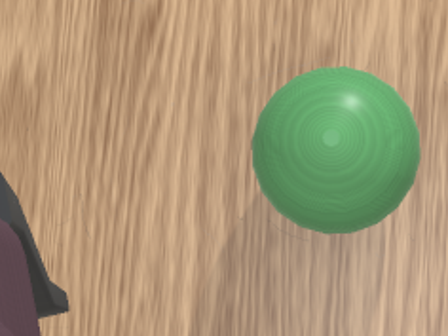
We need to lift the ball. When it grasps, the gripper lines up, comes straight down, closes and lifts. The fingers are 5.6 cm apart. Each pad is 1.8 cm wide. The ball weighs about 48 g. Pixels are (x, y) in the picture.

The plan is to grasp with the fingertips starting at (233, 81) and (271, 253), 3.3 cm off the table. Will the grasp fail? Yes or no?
Yes
